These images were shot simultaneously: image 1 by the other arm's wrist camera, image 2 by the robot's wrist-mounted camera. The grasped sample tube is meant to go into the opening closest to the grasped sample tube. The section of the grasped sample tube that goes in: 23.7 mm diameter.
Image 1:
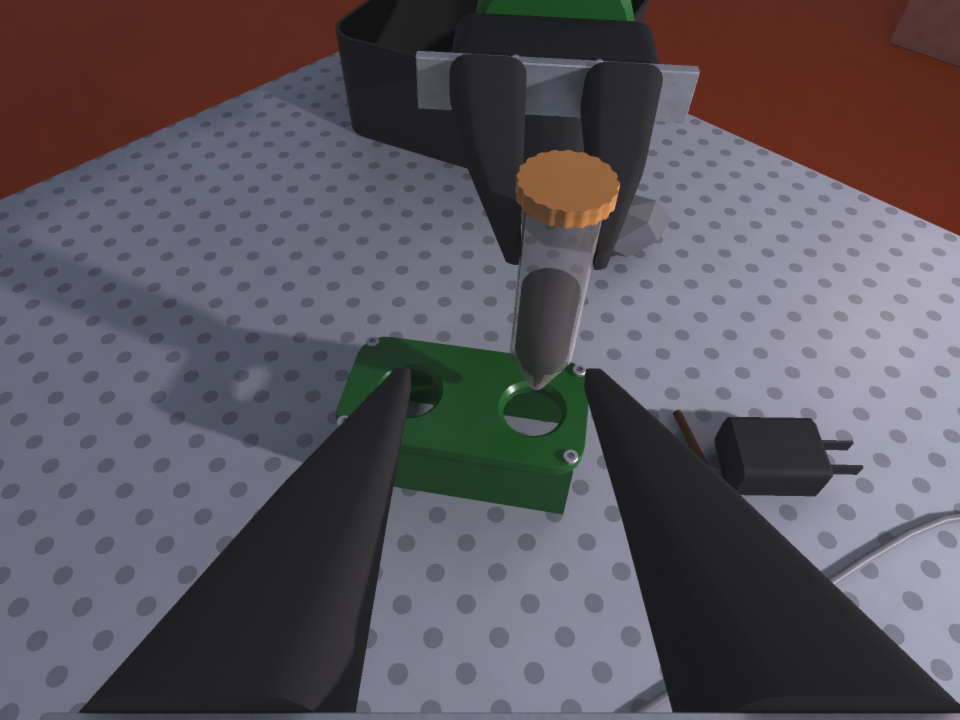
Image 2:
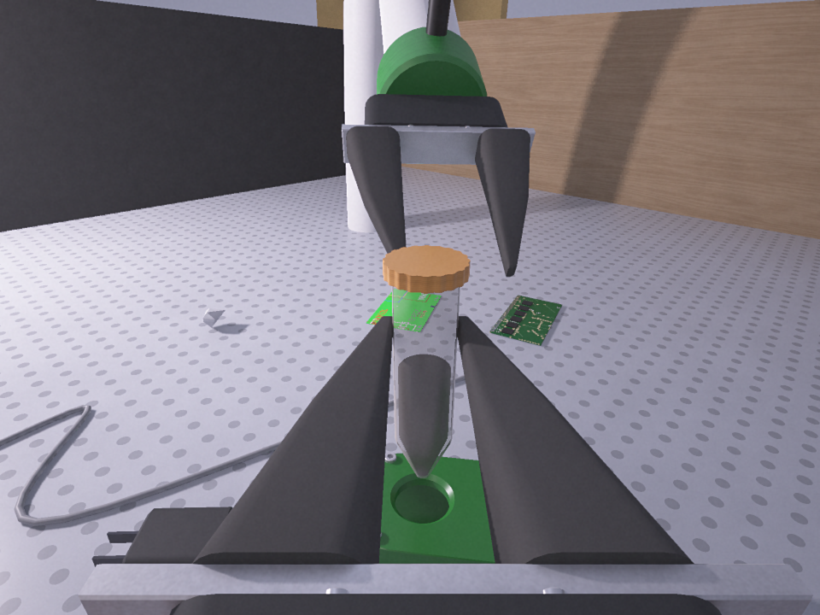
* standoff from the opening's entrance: 15.5 mm
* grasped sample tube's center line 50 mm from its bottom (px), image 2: (424,377)
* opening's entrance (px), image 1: (532,408)
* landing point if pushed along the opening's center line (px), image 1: (533,405)
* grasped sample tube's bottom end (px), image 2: (422,473)
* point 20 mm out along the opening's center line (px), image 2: (424,463)
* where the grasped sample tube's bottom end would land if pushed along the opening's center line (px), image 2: (421,499)
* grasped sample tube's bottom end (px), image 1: (536,384)
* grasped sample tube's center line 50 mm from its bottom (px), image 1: (549,297)
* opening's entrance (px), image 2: (422,496)
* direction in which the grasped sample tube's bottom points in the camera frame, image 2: [0.00, 0.89, 0.45]
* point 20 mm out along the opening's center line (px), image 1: (535,379)
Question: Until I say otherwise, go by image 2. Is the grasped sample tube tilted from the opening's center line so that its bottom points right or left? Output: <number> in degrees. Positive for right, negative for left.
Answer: 1
